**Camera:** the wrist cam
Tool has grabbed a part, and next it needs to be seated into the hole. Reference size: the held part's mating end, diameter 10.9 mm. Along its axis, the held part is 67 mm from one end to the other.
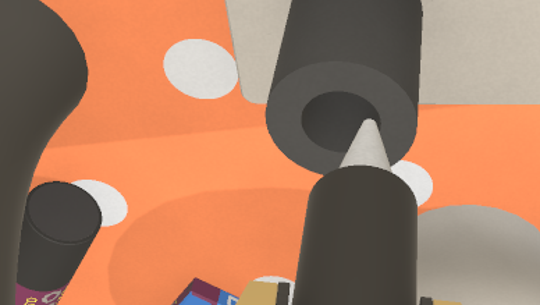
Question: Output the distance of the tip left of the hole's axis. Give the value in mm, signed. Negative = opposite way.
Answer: -4.6

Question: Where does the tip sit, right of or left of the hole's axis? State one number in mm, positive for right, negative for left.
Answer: 4.6

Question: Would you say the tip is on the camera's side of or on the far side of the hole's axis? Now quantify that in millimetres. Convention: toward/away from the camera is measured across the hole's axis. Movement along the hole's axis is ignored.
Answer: 7.1 mm to the camera's side

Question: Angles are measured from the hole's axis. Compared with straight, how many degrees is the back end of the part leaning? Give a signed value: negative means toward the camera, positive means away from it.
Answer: -5°

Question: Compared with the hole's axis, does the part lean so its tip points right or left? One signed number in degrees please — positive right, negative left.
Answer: -1

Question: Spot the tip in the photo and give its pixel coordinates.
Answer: (369, 124)

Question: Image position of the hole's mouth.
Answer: (340, 122)

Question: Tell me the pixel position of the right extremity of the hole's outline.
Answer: (380, 127)

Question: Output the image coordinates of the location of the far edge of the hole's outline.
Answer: (337, 152)

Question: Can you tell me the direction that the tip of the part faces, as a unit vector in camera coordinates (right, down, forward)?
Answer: [0.07, -0.58, 0.81]

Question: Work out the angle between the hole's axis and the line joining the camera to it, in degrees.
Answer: 41

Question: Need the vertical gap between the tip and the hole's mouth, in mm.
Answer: 7.9

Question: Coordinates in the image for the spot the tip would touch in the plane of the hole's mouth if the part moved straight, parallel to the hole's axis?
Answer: (372, 93)
